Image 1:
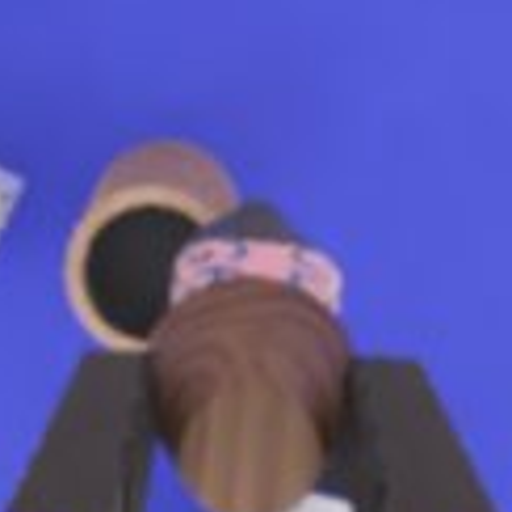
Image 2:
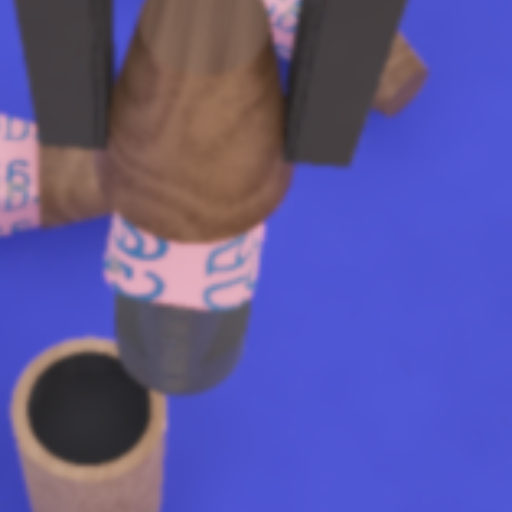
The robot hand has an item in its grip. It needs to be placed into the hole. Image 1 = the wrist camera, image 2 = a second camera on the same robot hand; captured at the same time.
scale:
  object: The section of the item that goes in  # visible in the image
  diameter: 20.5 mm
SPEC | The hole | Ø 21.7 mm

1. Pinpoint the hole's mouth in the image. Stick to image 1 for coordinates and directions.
(152, 274)
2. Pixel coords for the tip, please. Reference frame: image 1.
(248, 281)
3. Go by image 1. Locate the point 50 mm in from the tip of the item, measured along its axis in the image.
(249, 384)
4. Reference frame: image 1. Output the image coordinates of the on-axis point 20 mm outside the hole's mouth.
(144, 306)
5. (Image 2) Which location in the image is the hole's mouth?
(89, 407)
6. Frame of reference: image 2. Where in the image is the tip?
(179, 339)
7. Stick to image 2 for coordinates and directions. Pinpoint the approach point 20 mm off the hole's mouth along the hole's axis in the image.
(85, 357)
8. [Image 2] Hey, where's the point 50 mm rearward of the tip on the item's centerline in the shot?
(193, 158)
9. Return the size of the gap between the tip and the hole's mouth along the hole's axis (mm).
20.7 mm
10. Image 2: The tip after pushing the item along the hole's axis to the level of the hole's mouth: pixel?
(175, 392)
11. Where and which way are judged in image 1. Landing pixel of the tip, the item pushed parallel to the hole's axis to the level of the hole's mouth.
(247, 250)
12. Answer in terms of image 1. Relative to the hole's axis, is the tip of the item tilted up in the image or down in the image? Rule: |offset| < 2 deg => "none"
none
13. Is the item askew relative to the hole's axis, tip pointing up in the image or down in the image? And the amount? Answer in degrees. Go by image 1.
0 deg
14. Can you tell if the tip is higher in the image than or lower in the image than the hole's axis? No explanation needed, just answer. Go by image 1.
Higher
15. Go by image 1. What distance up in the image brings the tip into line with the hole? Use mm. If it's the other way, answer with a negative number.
-3.8
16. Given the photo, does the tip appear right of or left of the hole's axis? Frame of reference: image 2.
Right
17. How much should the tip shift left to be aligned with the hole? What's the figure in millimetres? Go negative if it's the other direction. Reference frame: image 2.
14.9
